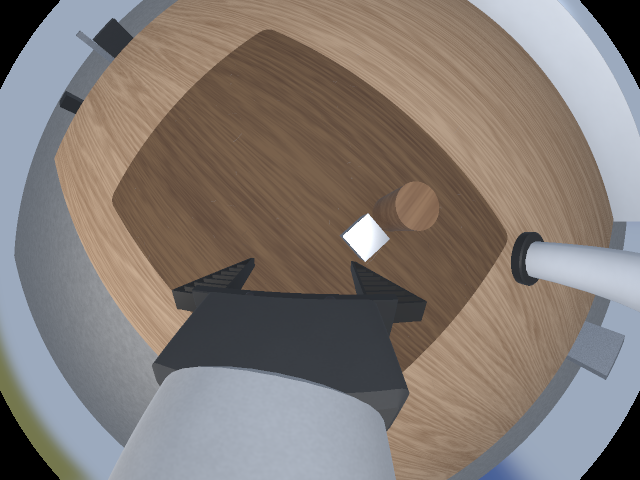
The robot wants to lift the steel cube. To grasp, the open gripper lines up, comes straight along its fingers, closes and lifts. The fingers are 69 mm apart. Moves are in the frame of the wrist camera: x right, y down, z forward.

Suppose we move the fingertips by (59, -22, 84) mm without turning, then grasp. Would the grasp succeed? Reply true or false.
true

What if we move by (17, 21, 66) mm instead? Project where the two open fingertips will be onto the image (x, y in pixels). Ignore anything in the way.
(290, 276) and (358, 277)

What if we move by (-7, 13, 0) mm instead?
(245, 279) and (340, 283)

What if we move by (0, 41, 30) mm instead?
(266, 305) and (345, 308)
